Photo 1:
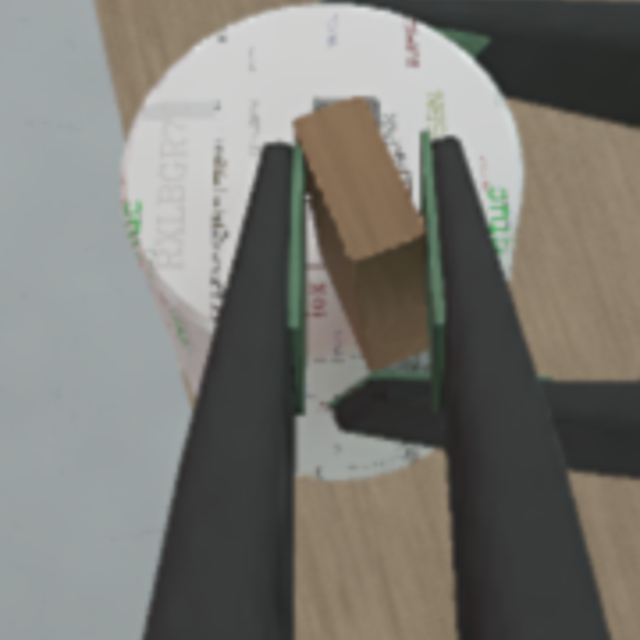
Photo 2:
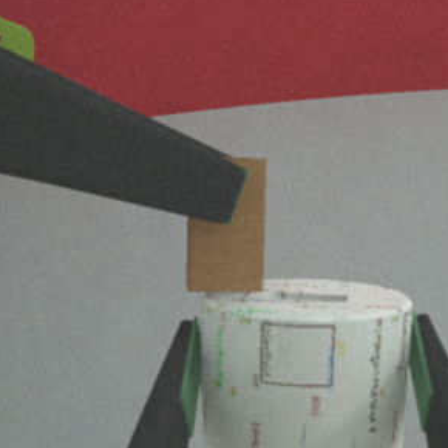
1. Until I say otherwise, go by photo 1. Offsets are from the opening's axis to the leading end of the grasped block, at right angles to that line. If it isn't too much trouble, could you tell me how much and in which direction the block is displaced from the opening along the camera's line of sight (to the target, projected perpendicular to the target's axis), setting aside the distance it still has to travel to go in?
22.3 mm toward the camera
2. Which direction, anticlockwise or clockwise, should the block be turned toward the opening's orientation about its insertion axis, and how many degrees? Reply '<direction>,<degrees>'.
clockwise,20.0
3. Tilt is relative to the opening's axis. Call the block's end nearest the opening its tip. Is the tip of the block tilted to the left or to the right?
The tip is tilted to the right.
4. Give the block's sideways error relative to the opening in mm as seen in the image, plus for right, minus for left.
+2.2 mm
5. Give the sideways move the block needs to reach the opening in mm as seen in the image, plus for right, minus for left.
-2.2 mm
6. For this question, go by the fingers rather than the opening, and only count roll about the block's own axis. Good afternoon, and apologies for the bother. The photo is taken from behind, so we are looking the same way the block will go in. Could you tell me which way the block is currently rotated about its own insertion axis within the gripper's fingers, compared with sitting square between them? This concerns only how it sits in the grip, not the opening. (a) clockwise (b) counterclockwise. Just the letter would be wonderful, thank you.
b
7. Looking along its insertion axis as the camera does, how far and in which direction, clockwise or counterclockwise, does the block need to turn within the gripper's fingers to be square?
It needs to turn 20.0° clockwise in the fingers.
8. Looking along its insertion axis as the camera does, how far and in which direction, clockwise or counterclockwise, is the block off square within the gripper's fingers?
It's 20.0° counterclockwise off square in the fingers.
